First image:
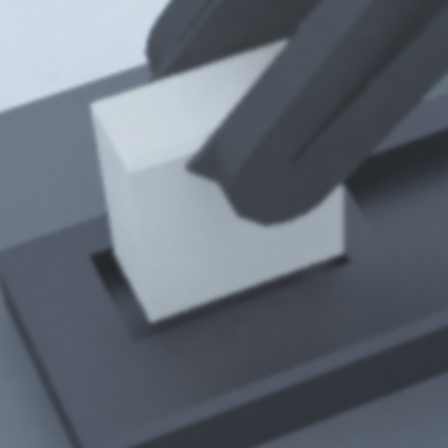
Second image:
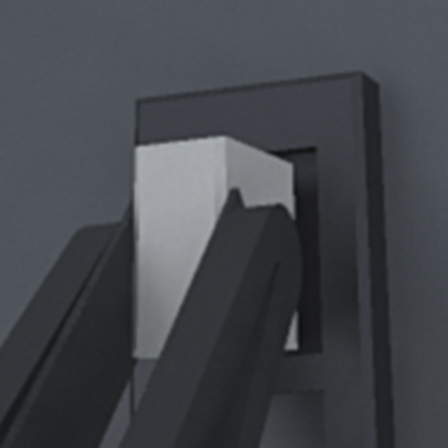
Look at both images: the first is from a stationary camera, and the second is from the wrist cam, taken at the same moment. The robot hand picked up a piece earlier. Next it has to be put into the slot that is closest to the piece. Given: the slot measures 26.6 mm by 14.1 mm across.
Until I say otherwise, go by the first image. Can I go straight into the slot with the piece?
Yes. It's lined up and straight, so guide it straight in.
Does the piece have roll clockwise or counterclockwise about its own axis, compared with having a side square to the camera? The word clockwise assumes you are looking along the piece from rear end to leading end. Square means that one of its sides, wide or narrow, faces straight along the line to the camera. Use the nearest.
counterclockwise
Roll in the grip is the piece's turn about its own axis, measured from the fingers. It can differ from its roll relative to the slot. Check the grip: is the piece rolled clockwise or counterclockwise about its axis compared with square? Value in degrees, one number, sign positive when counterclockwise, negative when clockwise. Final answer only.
0
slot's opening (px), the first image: [219, 259]
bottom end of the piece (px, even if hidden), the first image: [229, 259]
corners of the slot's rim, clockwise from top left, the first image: [88, 255], [300, 180], [351, 262], [133, 343]
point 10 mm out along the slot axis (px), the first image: [213, 199]
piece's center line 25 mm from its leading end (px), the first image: [215, 96]
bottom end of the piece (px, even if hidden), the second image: [256, 259]
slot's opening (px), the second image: [267, 252]
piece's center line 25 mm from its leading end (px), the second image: [176, 243]
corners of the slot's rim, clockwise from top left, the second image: [215, 157], [317, 145], [322, 353], [215, 364]
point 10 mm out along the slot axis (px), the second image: [238, 245]
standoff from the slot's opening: 1 mm
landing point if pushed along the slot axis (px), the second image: [258, 260]
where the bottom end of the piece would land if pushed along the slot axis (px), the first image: [230, 263]
